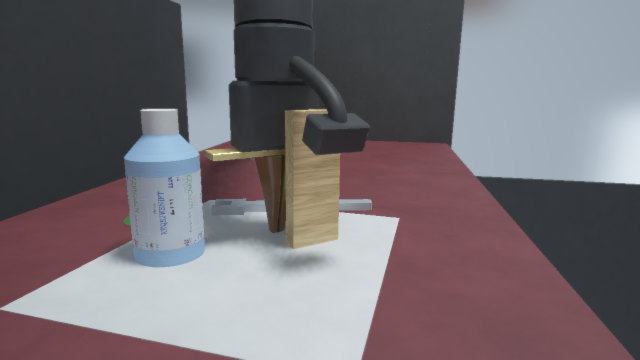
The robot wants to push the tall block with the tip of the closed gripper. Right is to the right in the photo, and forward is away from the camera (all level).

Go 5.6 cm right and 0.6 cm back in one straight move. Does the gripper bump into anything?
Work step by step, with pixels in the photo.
Path of the gripper's tip: (276, 231) to (333, 234)
Height above the table: 0.4 cm to 0.4 cm
After 0.7 cm, a finger hits the tall block at (285, 157).
Answer: Yes.
